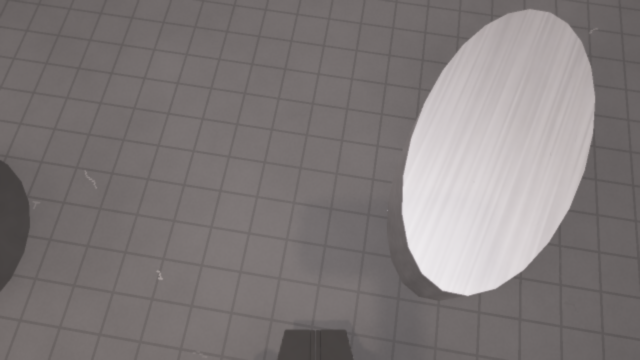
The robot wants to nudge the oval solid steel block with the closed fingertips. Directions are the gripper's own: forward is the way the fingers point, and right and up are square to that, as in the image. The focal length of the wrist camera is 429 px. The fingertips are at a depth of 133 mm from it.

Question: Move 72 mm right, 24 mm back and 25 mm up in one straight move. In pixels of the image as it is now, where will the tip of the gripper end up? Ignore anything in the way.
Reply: (612, 338)

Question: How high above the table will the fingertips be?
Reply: 43 mm

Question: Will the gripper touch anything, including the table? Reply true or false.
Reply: false
